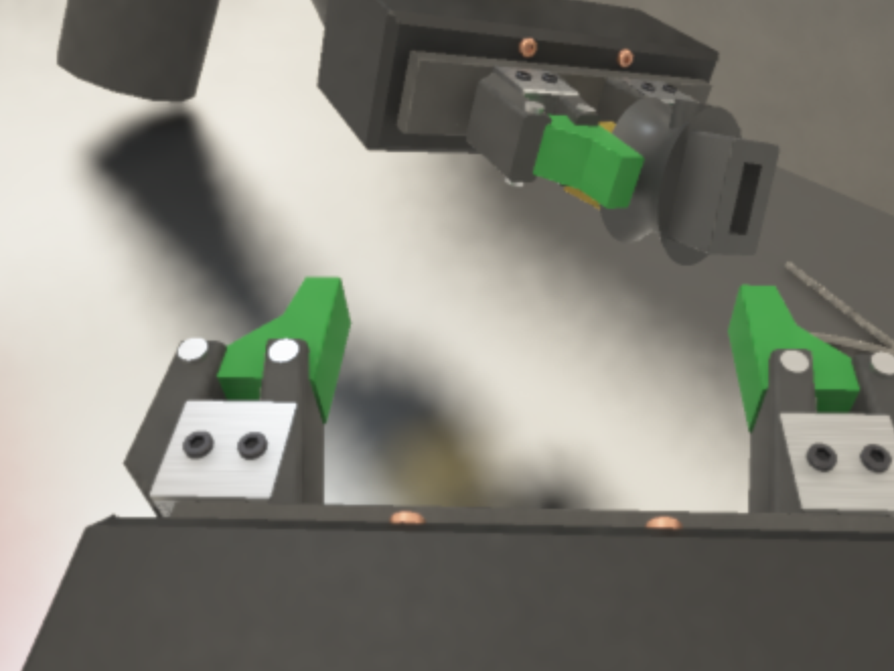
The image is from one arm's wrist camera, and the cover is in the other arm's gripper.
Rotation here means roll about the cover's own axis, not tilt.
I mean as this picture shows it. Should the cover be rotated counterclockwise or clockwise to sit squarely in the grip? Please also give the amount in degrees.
Counterclockwise, 5°
